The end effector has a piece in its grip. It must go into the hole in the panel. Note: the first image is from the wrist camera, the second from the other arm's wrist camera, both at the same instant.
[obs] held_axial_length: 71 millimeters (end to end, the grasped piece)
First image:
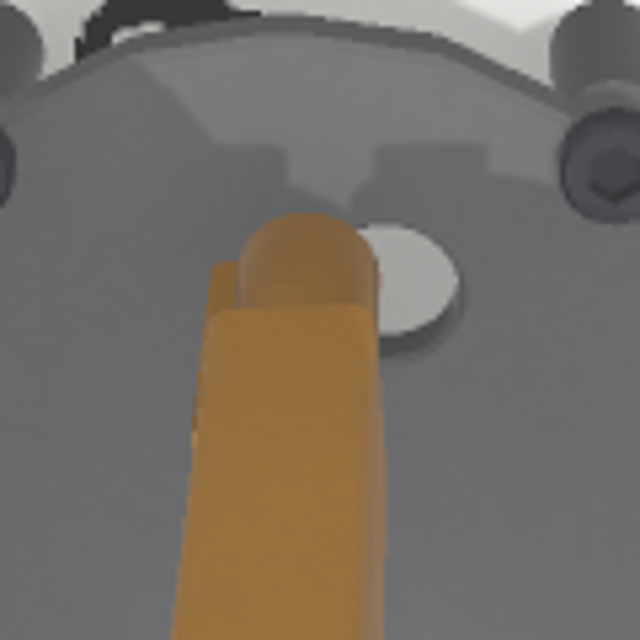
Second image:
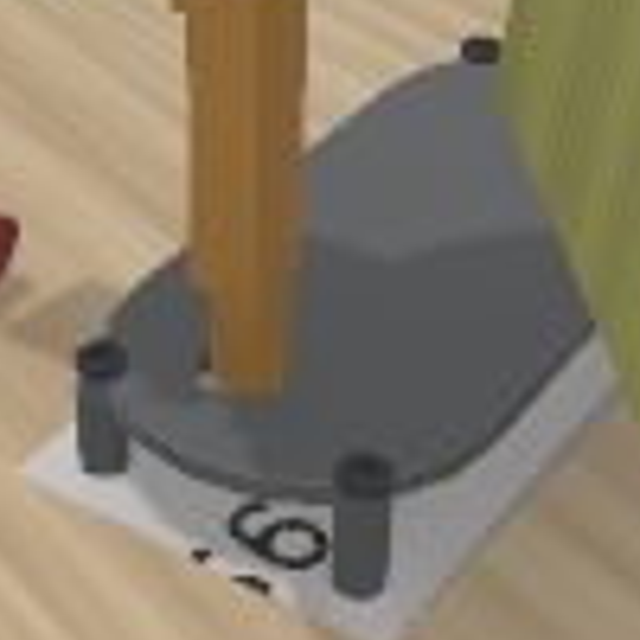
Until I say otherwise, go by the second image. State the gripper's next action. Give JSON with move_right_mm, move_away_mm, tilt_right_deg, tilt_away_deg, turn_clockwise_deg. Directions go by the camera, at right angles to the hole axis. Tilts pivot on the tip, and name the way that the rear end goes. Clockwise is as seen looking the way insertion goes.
{"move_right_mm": -1.5, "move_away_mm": 3.5, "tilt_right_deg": 0, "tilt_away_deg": 0, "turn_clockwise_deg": 3}
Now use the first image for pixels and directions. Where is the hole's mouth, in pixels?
(385, 295)
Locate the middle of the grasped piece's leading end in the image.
(308, 274)
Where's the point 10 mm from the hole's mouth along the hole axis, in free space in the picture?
(382, 412)
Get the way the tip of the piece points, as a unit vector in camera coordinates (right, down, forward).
[0.00, -0.58, 0.81]
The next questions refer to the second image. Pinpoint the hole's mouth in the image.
(229, 368)
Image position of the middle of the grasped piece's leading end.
(246, 374)
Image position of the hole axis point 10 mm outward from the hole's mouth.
(229, 276)
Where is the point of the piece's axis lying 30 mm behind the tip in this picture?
(247, 74)
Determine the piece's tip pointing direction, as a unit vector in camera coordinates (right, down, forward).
[0.03, 0.85, 0.53]
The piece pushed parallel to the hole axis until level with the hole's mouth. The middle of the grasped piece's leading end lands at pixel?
(246, 392)
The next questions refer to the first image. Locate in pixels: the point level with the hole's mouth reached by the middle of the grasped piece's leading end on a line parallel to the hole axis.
(310, 252)
